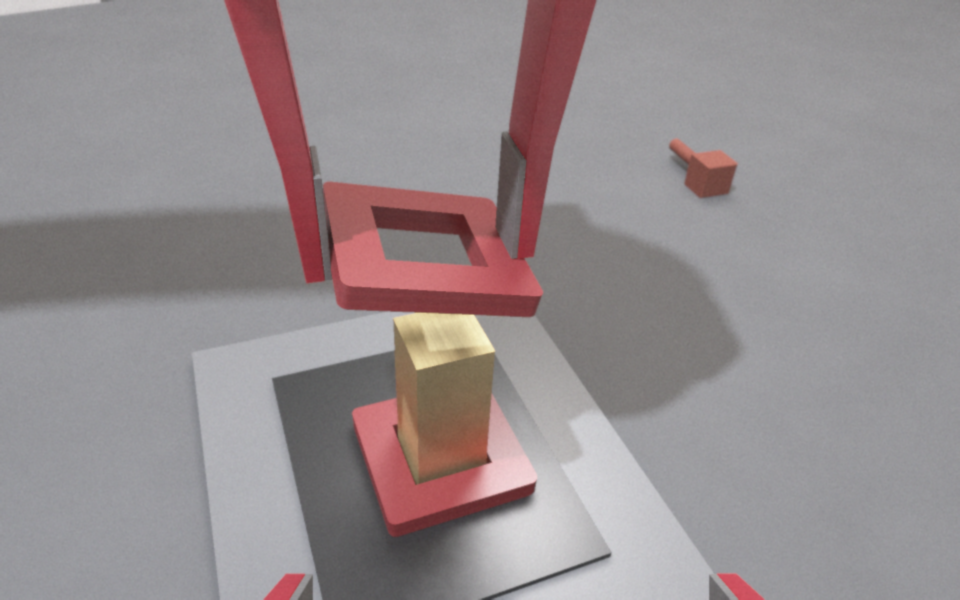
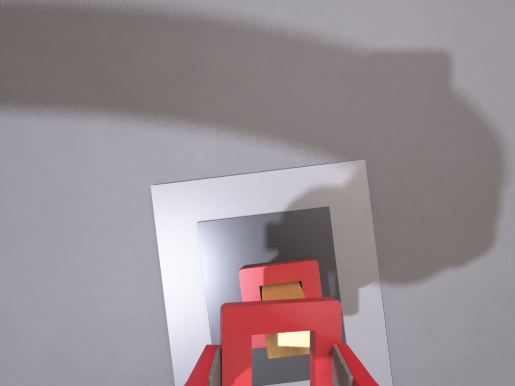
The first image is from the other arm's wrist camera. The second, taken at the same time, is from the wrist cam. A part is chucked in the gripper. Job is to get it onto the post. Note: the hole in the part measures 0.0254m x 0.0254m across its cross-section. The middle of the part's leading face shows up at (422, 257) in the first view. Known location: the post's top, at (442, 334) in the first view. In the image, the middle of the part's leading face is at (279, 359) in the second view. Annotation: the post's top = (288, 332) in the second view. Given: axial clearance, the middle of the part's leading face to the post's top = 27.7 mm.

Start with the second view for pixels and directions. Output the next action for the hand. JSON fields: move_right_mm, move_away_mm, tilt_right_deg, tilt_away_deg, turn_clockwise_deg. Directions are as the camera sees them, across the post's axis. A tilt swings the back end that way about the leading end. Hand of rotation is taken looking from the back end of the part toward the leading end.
{"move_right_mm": 5.8, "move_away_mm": 0.1, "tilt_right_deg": -12, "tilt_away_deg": -1, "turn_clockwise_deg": -7}
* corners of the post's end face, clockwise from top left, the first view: (393, 318), (466, 302), (495, 351), (416, 369)
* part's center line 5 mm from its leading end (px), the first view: (426, 240)
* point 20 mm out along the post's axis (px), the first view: (443, 277)
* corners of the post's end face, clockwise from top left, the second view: (262, 311), (309, 306), (315, 353), (268, 358)
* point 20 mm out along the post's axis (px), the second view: (292, 349)
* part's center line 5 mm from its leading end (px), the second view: (283, 364)
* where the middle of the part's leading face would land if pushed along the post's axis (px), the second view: (276, 334)
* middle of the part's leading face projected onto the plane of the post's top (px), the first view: (423, 339)
